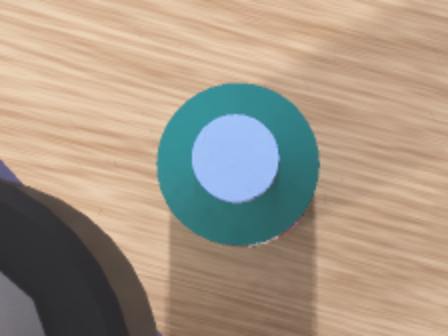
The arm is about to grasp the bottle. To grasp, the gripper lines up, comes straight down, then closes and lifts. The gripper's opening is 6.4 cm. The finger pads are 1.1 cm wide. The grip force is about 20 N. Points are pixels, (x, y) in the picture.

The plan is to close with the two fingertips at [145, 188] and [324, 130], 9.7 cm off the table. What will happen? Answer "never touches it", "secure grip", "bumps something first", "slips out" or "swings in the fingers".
secure grip
